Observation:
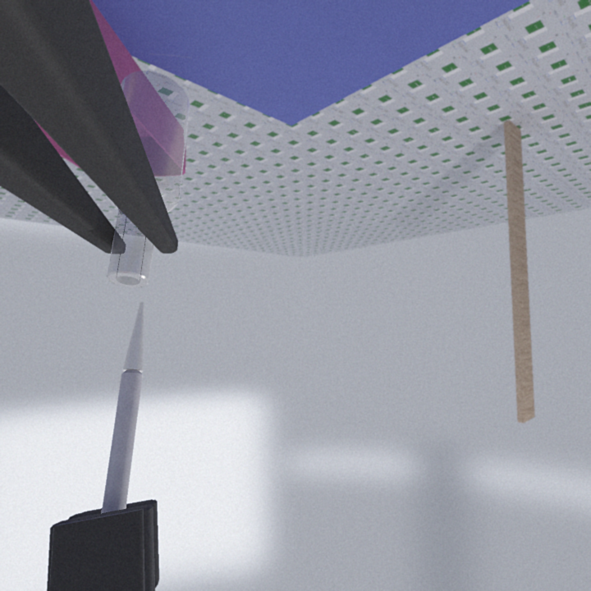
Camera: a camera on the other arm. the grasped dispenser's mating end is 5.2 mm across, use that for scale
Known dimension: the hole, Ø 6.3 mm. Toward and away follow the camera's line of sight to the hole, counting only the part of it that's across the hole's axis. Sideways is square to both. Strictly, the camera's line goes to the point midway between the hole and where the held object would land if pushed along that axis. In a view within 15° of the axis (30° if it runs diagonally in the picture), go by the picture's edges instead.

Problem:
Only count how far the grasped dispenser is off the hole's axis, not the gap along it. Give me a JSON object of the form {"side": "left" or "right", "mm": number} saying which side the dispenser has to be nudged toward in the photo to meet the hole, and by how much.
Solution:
{"side": "left", "mm": 5}
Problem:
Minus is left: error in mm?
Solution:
5 mm
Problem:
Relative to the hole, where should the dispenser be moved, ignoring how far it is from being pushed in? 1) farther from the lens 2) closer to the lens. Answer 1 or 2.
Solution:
2
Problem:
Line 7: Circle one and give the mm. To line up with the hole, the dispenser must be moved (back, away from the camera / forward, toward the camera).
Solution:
Forward, toward the camera, 7 mm
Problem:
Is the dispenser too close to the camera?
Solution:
No.
